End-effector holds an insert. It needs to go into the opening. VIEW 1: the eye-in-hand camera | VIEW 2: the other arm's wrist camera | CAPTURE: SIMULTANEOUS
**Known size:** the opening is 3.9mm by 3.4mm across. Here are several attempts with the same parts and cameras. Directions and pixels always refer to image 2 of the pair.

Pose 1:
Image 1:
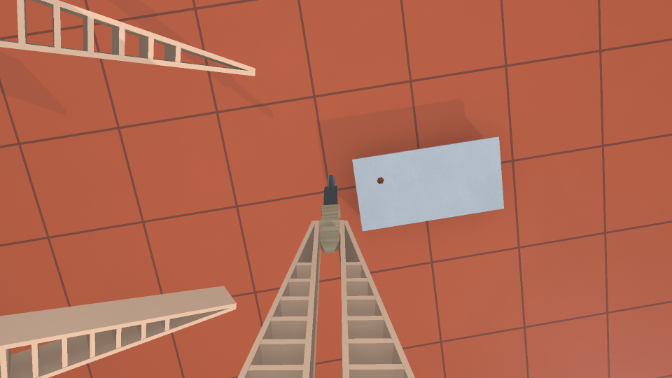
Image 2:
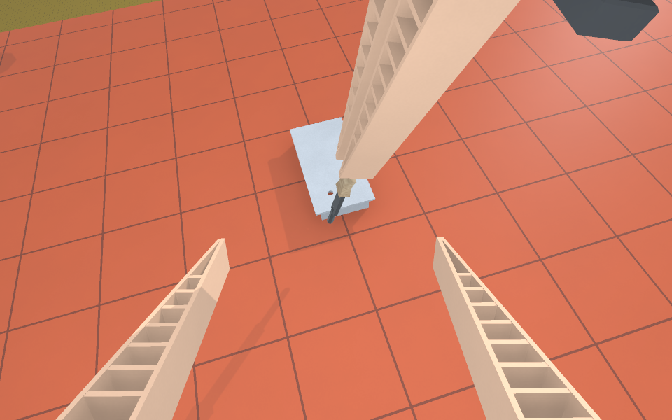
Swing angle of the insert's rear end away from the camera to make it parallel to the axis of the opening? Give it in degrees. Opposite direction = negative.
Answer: 3
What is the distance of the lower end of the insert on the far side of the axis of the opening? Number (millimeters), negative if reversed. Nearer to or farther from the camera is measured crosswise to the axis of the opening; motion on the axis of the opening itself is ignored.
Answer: -25.8
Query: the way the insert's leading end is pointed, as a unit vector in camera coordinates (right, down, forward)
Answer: [-0.22, 0.52, 0.82]

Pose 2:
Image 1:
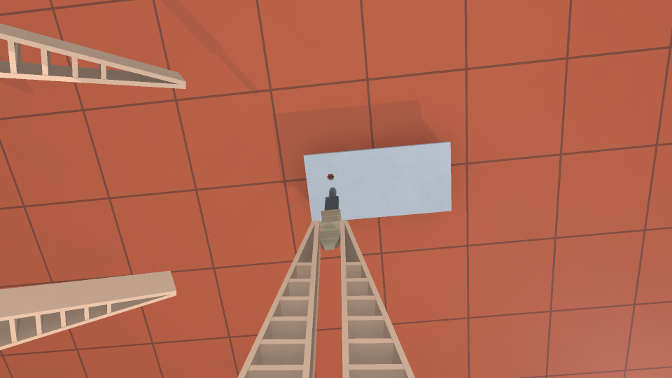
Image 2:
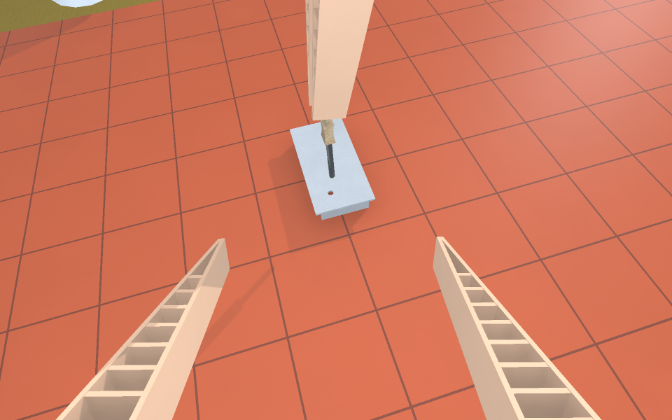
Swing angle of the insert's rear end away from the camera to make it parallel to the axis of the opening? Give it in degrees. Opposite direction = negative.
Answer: 0
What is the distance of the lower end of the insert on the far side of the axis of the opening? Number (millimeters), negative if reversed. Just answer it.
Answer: 1.6
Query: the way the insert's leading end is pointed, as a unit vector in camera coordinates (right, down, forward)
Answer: [0.05, 0.55, 0.83]

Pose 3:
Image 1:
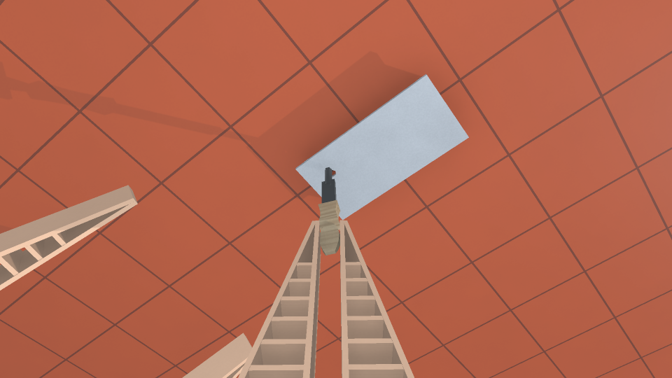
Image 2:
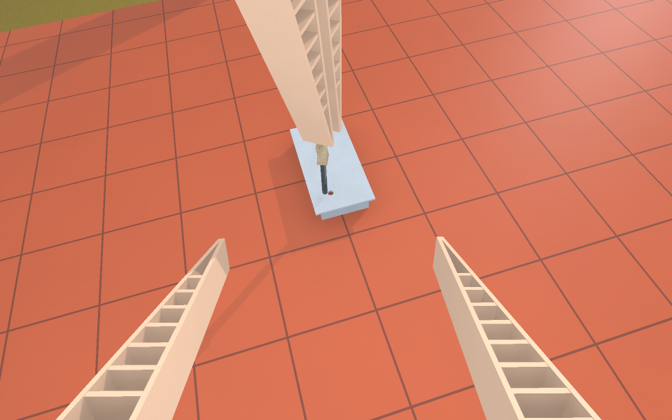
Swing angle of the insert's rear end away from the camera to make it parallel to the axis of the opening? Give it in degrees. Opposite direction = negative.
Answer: 1
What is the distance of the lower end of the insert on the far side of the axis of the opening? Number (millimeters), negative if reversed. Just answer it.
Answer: -0.5
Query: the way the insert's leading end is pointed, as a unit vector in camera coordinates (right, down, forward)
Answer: [0.01, 0.54, 0.84]

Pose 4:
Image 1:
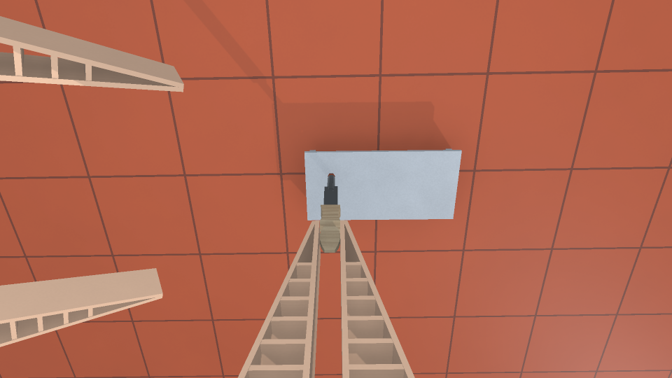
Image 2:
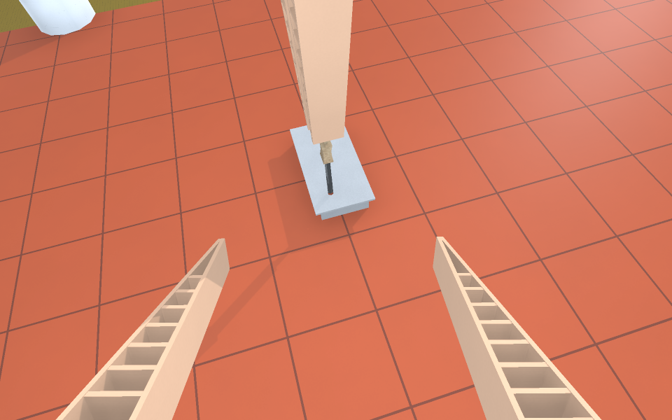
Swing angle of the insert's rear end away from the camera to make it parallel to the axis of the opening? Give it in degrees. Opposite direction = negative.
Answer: 0
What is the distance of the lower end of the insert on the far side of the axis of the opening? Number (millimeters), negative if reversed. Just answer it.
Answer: 0.0
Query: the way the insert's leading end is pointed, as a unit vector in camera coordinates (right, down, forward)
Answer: [0.05, 0.55, 0.83]

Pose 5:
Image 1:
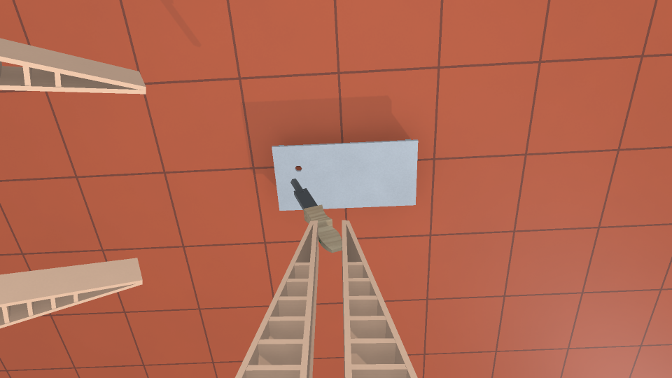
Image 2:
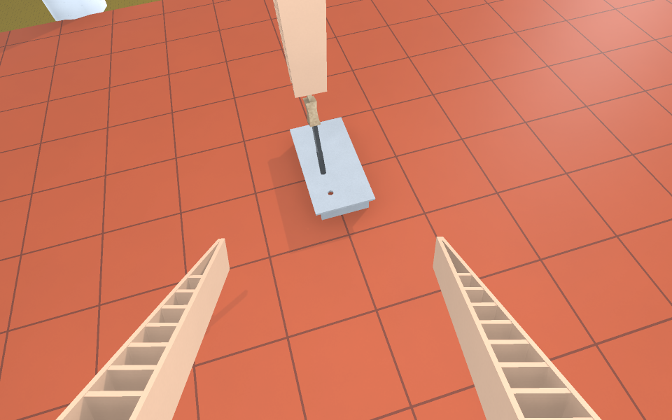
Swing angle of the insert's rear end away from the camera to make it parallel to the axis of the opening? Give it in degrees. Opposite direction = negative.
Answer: -19
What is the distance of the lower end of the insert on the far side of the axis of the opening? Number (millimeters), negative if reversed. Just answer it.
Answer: -0.9
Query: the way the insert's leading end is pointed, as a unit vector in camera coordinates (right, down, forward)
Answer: [0.14, 0.79, 0.60]

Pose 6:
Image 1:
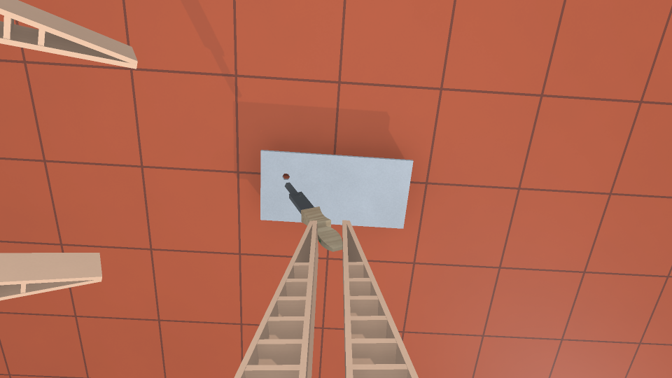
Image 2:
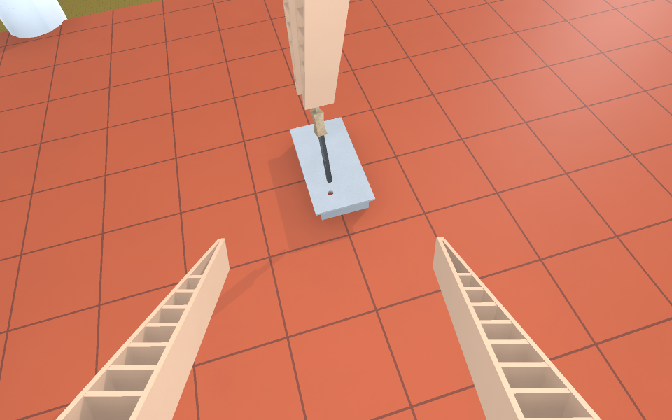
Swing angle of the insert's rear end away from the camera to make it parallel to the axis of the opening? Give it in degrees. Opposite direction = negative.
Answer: -22
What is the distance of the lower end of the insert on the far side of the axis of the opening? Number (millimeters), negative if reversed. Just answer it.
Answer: 1.9
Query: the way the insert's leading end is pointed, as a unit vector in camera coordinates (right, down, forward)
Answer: [0.15, 0.81, 0.56]
